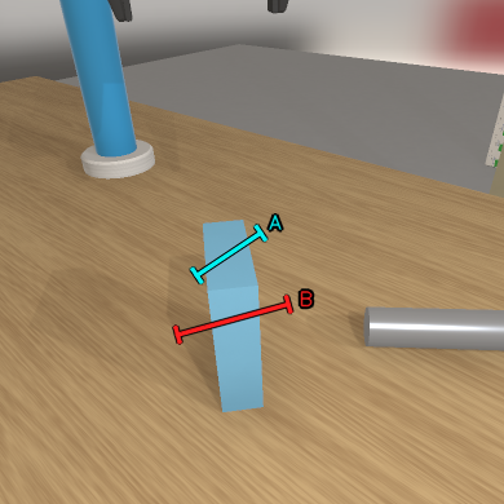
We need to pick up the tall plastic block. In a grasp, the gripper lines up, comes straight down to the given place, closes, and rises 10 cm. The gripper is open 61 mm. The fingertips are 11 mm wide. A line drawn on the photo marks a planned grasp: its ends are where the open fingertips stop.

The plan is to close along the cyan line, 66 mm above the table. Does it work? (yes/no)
no
